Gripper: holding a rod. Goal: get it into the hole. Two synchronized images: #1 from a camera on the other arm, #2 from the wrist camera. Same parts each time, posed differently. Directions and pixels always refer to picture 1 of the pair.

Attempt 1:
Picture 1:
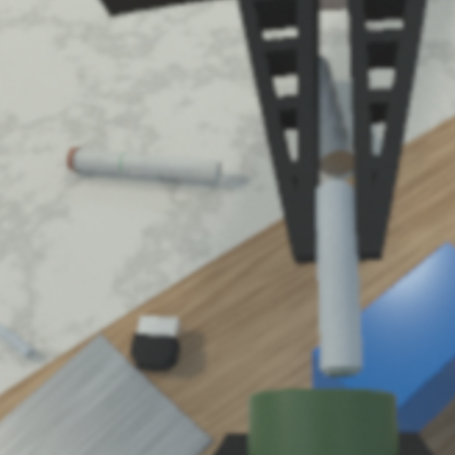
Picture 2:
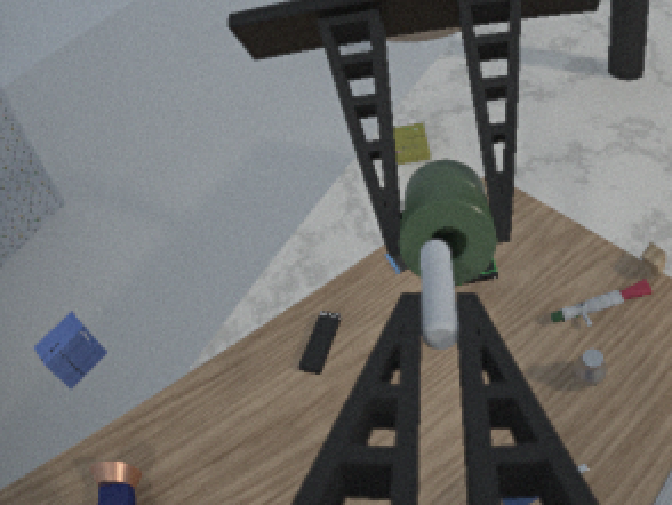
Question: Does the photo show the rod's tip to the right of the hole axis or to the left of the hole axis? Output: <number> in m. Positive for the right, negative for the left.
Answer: 0.0032

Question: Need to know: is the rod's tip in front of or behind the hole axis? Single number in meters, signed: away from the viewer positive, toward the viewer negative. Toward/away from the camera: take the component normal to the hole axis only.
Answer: -0.0007

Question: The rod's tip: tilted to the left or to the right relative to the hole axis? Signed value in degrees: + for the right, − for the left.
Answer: 1

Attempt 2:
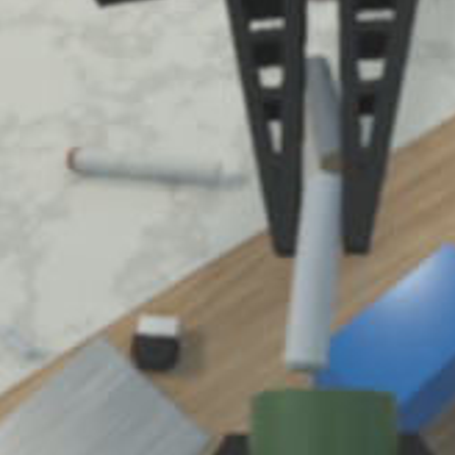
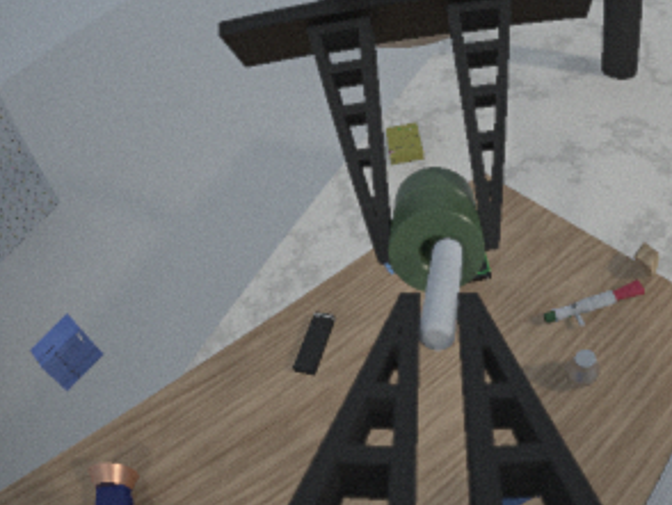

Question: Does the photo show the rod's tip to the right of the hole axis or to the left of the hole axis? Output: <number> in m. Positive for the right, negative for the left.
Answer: -0.0031

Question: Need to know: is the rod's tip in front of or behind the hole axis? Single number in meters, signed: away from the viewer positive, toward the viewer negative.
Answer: -0.0030

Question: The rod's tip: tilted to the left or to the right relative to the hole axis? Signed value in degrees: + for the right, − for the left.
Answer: -6
